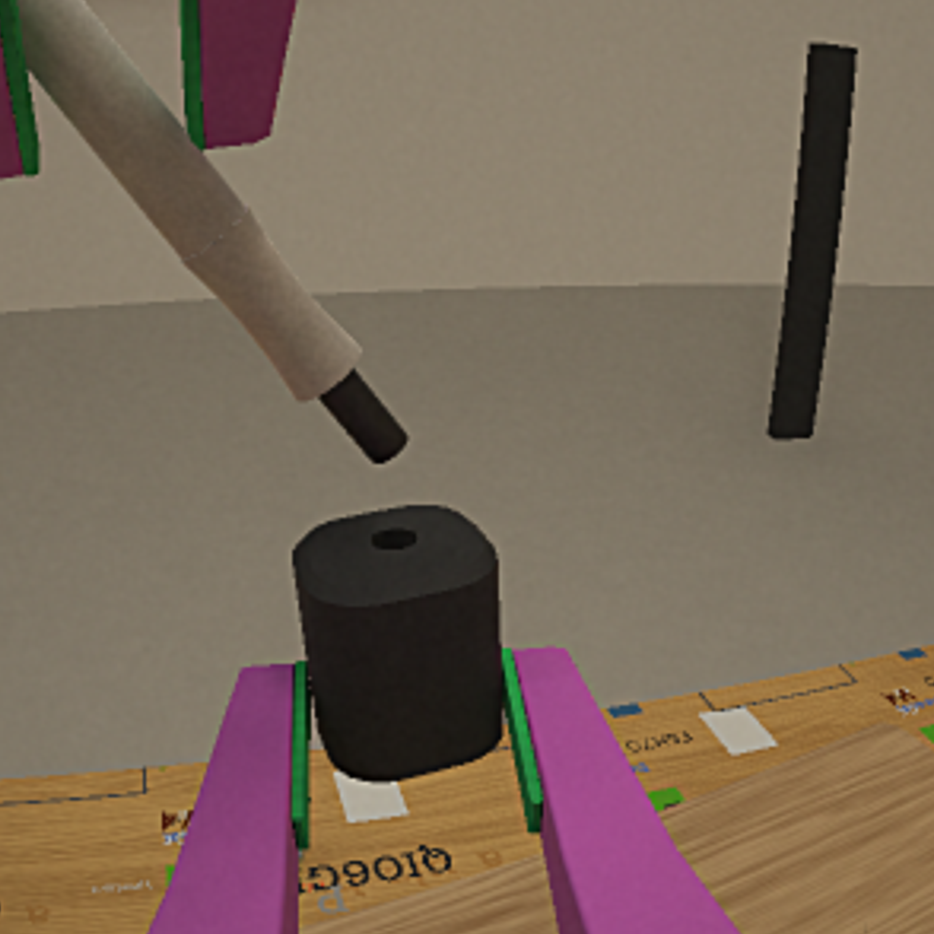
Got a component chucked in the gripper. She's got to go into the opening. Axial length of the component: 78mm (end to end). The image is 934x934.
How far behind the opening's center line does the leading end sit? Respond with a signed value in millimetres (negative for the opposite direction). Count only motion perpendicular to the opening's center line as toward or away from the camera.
0.5
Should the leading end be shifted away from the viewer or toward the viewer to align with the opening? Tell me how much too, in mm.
0.5 mm toward
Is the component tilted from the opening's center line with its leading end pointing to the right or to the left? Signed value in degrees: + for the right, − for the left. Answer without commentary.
31.6
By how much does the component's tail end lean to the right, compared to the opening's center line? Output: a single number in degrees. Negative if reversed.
-31.6
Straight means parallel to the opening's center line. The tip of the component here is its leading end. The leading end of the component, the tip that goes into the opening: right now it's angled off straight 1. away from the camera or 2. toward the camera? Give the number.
1
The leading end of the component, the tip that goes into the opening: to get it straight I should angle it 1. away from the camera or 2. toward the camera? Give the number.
2
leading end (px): [390, 449]
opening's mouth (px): [394, 538]
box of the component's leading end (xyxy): [372, 433, 408, 465]
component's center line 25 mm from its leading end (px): [255, 284]
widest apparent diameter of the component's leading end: 45 px
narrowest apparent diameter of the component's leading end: 18 px
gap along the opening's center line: 11.4 mm
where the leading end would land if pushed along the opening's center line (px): [397, 536]
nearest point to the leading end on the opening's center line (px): [386, 451]
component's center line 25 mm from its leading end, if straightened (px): [374, 235]
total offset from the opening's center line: 0.7 mm
